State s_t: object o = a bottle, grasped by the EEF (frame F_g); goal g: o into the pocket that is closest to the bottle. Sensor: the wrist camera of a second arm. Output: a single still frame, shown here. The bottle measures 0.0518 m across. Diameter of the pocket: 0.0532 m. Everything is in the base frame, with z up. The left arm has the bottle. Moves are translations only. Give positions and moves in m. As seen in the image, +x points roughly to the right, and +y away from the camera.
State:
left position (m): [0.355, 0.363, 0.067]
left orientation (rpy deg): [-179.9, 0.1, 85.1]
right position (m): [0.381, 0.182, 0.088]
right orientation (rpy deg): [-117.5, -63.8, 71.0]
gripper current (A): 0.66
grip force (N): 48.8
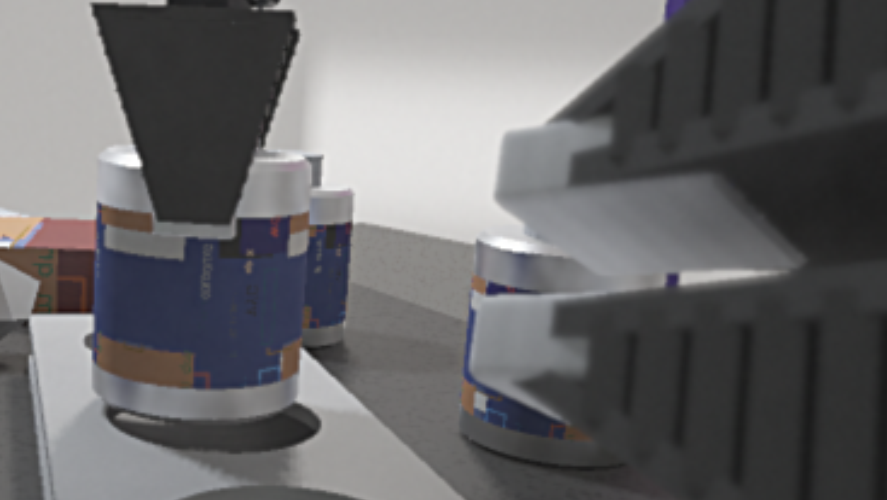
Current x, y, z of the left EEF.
[0.355, 0.363, 0.067]
